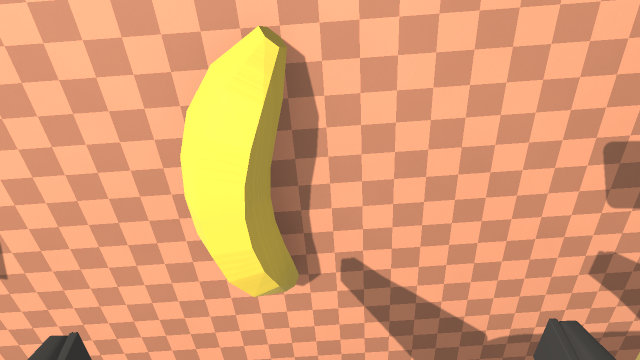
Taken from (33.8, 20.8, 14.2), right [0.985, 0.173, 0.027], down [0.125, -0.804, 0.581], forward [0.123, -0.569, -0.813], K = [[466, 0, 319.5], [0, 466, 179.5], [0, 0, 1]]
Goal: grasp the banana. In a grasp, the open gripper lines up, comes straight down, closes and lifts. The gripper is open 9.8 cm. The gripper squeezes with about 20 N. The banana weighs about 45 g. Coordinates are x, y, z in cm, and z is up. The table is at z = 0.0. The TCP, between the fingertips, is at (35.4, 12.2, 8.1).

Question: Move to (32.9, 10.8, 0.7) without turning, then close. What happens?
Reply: It's held firmly, and lifts cleanly.

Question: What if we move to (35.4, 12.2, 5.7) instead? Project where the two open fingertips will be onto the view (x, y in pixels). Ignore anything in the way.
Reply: (123, 268) and (501, 258)
